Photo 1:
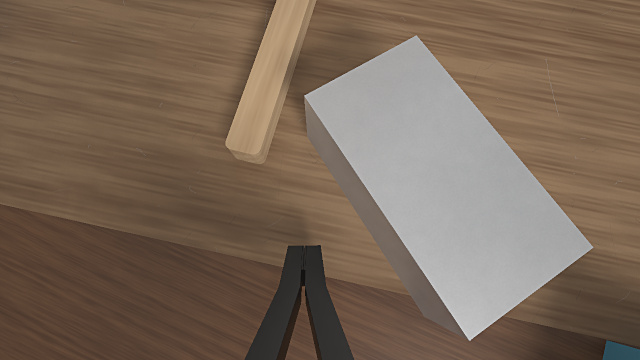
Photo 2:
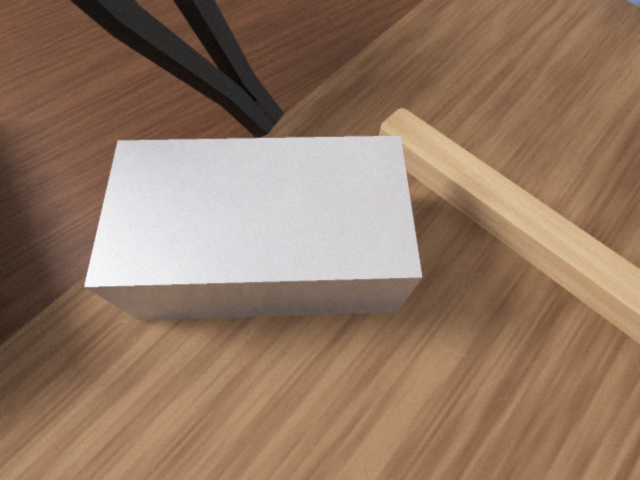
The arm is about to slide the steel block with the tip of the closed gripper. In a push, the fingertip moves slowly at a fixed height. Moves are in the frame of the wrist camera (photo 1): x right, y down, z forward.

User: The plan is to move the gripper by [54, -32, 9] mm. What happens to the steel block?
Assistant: It slides along with almost no turn.
